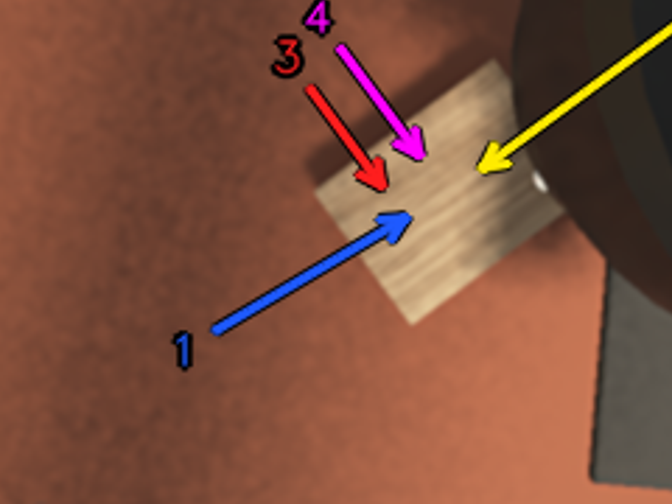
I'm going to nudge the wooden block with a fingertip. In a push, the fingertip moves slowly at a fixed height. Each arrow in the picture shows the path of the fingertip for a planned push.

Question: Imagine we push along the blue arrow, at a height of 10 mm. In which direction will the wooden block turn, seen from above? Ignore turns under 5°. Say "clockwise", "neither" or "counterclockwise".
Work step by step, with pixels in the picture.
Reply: The push goes from [216, 330] to [405, 218].
In the picture, it goes mostly right.
The center of mass is at [450, 190].
The push's line passes through the center of mass.
Pushing right, through the center of mass, slides it with almost no turn.
Answer: neither
